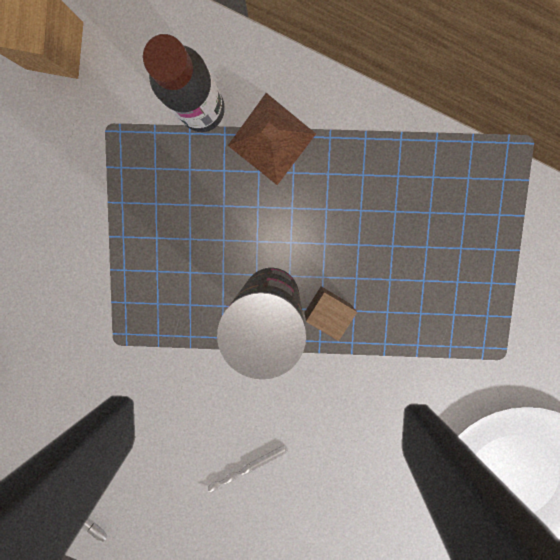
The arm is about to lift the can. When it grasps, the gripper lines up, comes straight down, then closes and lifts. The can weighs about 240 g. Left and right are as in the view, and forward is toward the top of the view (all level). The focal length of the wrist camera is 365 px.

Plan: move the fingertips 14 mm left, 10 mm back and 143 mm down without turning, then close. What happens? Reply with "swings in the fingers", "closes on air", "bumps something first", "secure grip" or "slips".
secure grip

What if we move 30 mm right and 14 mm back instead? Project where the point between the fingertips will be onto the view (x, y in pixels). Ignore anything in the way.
[372, 471]

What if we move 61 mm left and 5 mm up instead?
[42, 430]

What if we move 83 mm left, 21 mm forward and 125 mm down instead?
[144, 281]

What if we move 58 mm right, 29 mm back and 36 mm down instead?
[423, 445]
